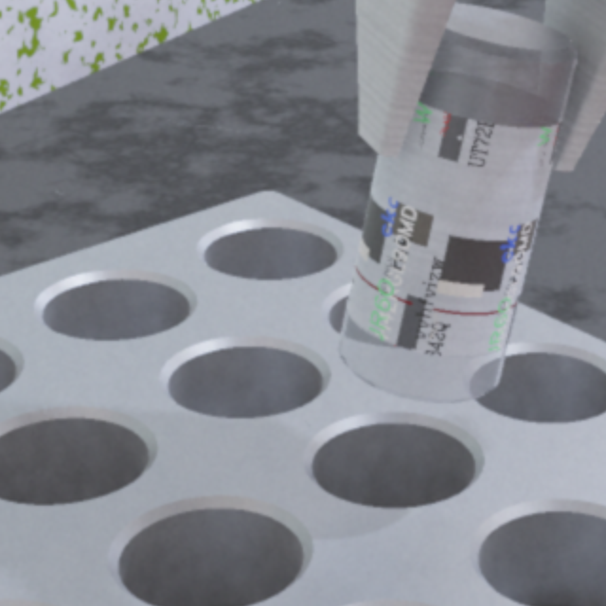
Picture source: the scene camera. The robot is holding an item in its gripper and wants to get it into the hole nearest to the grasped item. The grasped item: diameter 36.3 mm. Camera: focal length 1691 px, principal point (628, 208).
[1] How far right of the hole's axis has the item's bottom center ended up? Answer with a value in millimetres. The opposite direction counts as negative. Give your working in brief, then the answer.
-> Bottom at (417, 369), hole at (394, 457)
Gap along the axis ≈ 31.1 mm
Pushed straight in, it lands at (413, 488)
Its miss has a component of 19.7 px right
Scale that way ≈ 4.33 px/mm
Offset = 19.7 / 4.33 = 4.5 mm
Final answer: 4.5
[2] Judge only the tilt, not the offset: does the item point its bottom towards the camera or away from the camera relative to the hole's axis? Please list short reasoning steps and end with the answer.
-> If it were straight, the item would be seen about 61° from end-on
It's seen about 66° from end-on
Its top leans 66 - 61 = 5° away from the camera, so its bottom points towards the camera
Final answer: Towards
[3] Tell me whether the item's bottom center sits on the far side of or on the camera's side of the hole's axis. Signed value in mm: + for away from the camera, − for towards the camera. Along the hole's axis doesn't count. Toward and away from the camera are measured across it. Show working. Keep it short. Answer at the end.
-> Bottom at (417, 369), hole at (394, 457)
Gap along the axis ≈ 31.1 mm
Pushed straight in, it lands at (413, 488)
Its miss has a component of 30.3 px towards the camera
Scale that way ≈ 2.34 px/mm
Offset = 30.3 / 2.34 = 12.9 mm
Final answer: -12.9
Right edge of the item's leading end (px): (488, 382)
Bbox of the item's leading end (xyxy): [345, 337, 488, 403]
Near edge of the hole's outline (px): (392, 503)
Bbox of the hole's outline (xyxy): [312, 416, 475, 503]
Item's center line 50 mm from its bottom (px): (465, 159)
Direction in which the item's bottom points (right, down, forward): [-0.24, 0.92, 0.29]
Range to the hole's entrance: 40.7 cm
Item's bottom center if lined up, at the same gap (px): (398, 341)
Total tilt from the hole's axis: 11°
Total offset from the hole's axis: 13.7 mm
